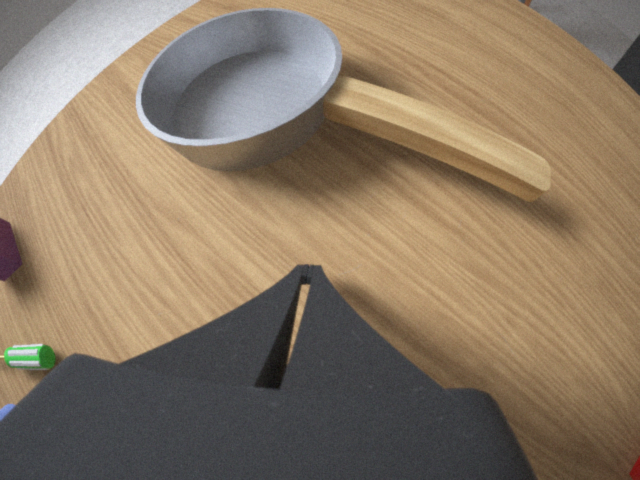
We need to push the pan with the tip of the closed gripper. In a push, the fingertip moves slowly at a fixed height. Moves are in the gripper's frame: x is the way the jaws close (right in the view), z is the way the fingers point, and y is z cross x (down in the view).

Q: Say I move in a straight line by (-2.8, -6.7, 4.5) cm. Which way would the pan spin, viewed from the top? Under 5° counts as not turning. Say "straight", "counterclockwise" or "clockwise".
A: straight

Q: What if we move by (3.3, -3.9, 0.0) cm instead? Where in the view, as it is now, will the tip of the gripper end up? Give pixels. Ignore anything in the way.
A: (387, 185)
